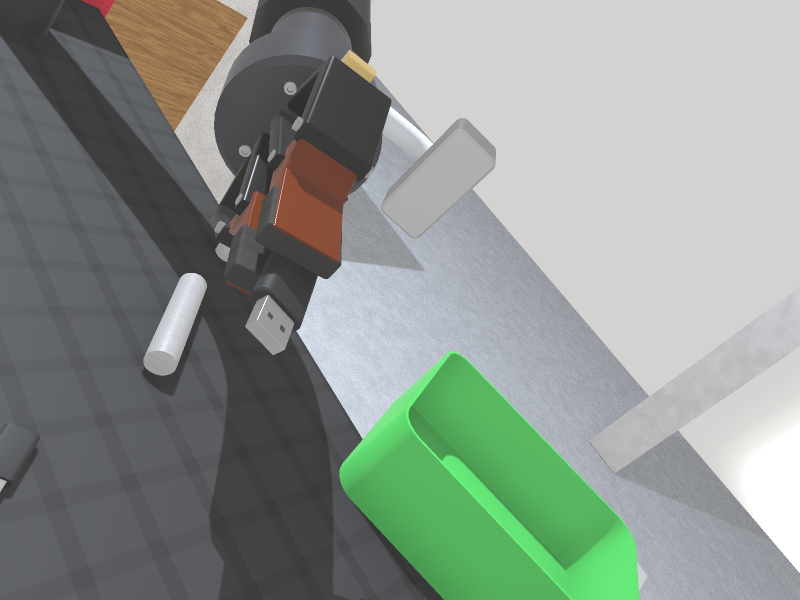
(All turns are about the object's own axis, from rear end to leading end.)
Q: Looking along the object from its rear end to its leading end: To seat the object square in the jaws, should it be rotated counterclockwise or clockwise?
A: clockwise
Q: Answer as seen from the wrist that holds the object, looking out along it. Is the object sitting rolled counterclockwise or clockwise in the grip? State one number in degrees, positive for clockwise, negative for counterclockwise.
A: -16.9
